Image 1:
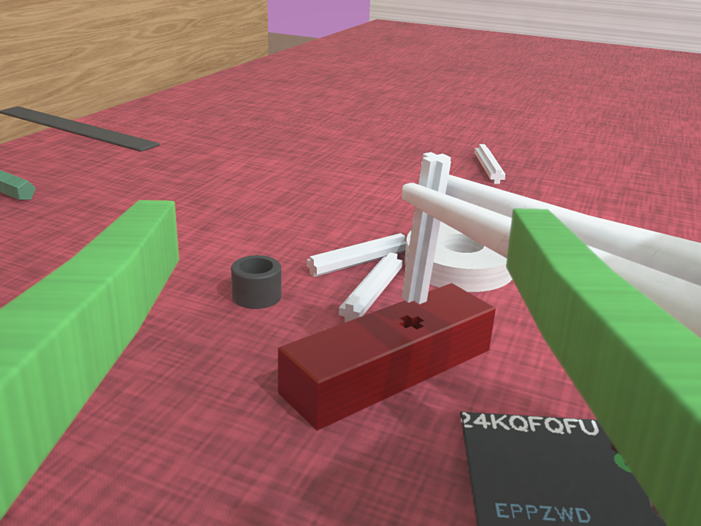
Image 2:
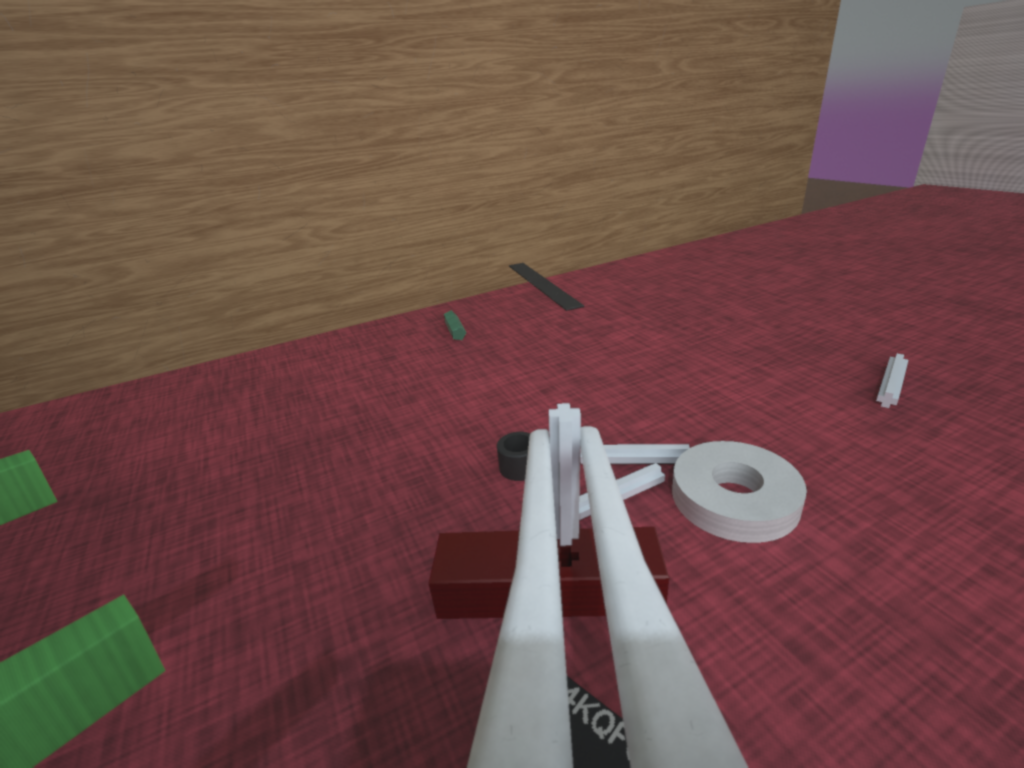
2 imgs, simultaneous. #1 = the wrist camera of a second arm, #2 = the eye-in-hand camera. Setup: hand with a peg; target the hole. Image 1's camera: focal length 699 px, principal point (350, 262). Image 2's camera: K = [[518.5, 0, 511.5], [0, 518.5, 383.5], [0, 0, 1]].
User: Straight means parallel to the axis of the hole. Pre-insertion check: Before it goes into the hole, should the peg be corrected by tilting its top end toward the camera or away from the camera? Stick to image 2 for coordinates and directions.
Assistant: Its top end should be tilted 3° away from the camera.
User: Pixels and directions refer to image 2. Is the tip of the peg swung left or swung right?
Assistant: It's swung left.
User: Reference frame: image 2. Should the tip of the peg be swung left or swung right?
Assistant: It should be swung right.
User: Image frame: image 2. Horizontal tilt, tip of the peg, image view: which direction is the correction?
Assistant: Right
